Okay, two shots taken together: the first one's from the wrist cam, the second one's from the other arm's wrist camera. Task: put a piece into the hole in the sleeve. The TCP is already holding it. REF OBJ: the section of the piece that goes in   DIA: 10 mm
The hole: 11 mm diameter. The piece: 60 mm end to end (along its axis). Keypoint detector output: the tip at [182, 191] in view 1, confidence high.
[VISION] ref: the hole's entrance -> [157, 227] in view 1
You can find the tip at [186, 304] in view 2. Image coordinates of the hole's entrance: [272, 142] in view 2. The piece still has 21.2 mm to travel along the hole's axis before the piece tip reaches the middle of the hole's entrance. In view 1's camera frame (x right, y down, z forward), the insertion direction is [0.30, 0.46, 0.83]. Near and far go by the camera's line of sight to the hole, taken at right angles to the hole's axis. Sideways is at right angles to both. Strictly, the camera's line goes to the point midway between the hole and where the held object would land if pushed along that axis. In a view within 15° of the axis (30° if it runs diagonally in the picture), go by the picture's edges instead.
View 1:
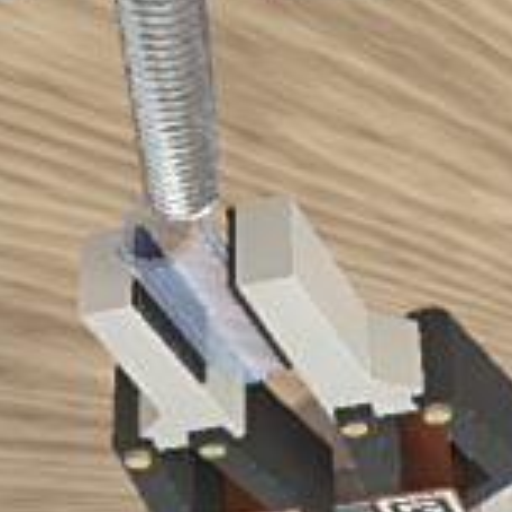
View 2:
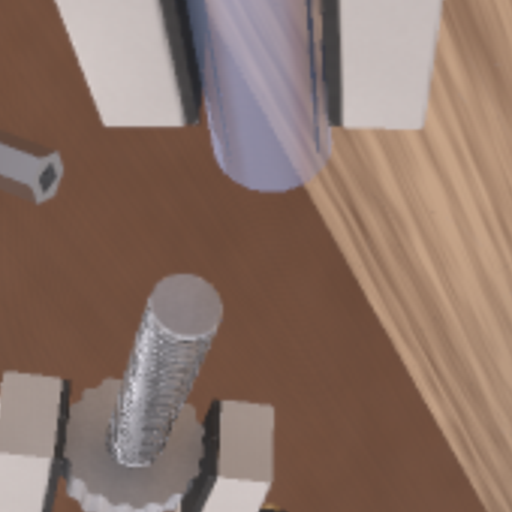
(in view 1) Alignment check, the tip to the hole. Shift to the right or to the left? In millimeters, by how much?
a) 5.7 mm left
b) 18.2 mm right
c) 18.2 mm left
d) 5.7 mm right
a
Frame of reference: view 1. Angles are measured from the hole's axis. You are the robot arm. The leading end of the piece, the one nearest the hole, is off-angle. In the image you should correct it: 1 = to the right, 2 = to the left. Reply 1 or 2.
1
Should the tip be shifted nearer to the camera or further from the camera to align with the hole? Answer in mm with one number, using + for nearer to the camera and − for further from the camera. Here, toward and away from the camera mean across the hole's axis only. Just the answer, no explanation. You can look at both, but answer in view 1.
-14.8
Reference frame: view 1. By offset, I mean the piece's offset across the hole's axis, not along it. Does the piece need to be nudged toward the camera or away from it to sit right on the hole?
Away from it
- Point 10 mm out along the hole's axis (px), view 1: [130, 191]
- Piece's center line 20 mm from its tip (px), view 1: [170, 87]
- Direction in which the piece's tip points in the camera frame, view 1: [0.00, 0.52, 0.85]
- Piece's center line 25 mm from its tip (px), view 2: [158, 380]
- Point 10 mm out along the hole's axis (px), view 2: [278, 192]
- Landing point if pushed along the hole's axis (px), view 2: [161, 211]
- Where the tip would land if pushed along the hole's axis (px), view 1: [237, 270]
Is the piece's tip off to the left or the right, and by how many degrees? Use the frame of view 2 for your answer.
The right, 17°
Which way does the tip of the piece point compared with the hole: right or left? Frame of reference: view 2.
Right
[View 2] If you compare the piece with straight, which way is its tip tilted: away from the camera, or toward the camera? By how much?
Toward the camera, 6 degrees
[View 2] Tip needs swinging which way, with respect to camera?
Away from the camera.
